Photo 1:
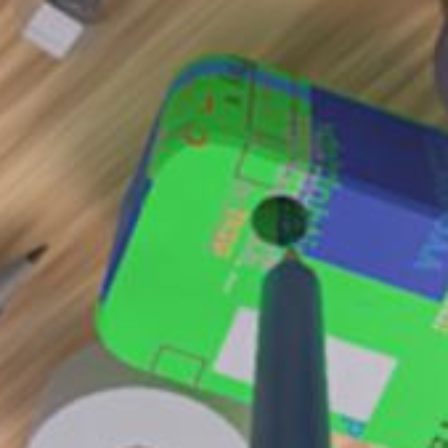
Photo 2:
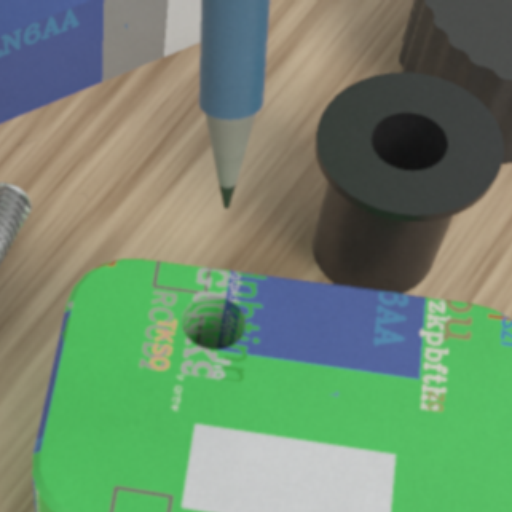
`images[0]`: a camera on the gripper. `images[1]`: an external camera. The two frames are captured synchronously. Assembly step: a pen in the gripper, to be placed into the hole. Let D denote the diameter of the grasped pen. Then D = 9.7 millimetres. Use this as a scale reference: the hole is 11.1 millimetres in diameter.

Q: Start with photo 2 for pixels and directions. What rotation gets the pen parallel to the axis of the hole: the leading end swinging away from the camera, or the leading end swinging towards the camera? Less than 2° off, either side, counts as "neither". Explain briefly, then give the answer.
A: If it were straight, the pen would be seen about 39° from end-on
It's seen about 55° from end-on
Its back end leans 55 - 39 = 16° away from the camera, so its leading end points towards the camera
Final answer: away
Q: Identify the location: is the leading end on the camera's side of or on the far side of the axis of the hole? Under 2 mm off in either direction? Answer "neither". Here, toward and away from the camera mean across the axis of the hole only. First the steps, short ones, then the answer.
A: Photo 2: leading end at [226, 206], hole at [213, 322]
Photo 1: leading end at [291, 249], hole at [280, 220]
Let g be the gap along the axis, d the offset away from photo 2's camera, and s the offset to the right in photo 2
s ≈ -1.1 mm
In photo 2 it looks 18.7 mm out along the axis: 0.55 g + 0.83 d = 18.7
In photo 1 it looks 4.5 mm out along the axis: 0.57 g - 0.78 d + 0.28 s = 4.5
Solving: g = 20.6 mm, d = 8.9 mm
Final answer: far side
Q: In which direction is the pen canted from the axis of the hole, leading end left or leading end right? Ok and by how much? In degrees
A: 6° right
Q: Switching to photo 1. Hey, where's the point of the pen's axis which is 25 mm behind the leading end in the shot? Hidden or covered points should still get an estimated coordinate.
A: [290, 307]
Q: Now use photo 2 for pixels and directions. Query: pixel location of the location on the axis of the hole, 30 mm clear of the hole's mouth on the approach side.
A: [232, 214]
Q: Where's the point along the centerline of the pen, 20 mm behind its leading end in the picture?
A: [231, 96]
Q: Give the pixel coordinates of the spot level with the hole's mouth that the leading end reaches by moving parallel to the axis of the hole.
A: [214, 280]
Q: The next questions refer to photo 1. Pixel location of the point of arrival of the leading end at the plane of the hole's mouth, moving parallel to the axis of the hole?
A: [292, 180]
